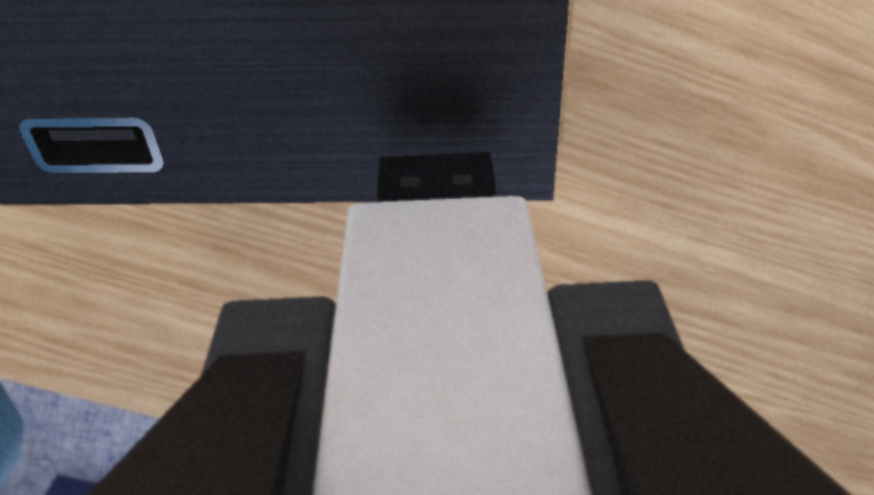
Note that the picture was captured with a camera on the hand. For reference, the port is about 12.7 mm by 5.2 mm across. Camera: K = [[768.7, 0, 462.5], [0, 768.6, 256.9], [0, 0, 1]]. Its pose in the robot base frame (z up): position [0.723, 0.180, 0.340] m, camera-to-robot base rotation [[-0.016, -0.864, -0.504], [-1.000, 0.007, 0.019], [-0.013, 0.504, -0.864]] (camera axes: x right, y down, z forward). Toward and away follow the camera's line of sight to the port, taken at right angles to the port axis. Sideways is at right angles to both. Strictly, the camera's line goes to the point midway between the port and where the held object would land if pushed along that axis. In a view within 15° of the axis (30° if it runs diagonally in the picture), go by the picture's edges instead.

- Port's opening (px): (92, 146)
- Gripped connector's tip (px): (435, 171)
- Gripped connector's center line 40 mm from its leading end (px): (450, 473)
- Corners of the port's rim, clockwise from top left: (28, 127), (141, 125), (155, 164), (46, 165)
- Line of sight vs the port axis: 42°
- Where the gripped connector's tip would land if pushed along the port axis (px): (437, 148)
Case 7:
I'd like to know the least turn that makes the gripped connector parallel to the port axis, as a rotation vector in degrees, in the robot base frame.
[-4, -6, -1]
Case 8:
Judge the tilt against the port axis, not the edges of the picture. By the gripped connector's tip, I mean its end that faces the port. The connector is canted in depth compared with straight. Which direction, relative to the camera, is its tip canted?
Away from the camera
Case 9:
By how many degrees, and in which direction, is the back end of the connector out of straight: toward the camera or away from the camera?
7°, toward the camera
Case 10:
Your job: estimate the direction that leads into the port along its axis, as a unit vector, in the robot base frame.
[0.22, 0.00, -0.98]
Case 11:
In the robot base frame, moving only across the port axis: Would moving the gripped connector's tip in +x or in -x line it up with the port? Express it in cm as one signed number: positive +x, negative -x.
0.1
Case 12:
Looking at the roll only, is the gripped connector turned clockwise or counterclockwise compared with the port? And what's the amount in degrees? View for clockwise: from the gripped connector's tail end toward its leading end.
0°
